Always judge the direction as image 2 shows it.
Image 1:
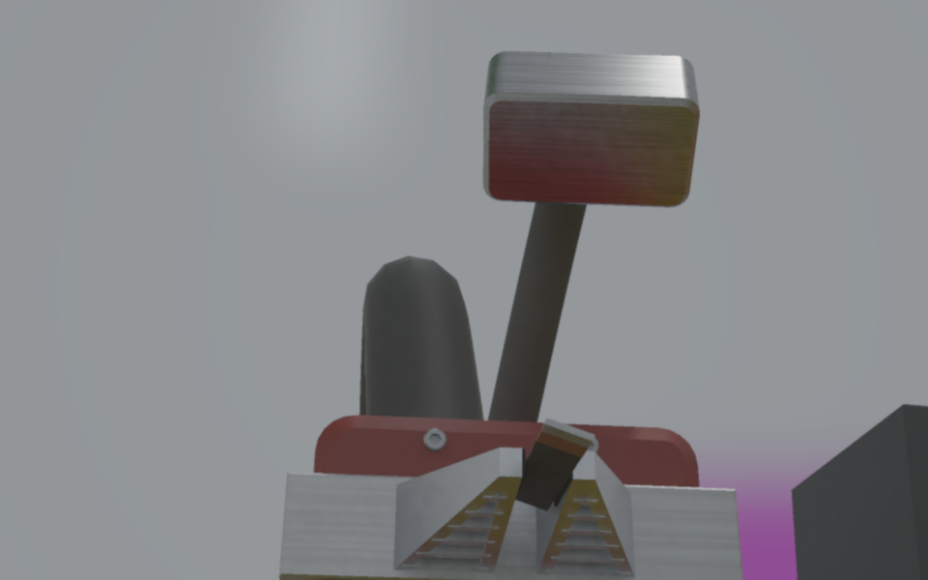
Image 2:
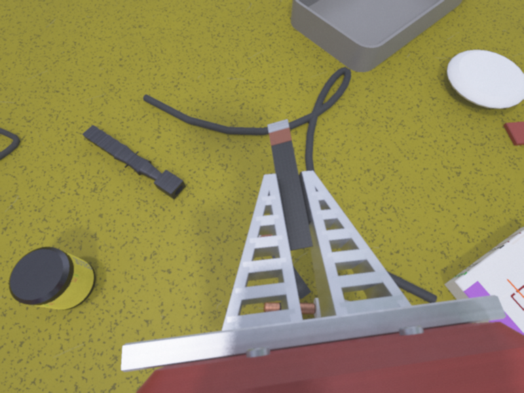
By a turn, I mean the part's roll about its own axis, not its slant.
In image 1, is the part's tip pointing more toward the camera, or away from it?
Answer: Toward

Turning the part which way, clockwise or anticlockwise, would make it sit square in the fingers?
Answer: Clockwise
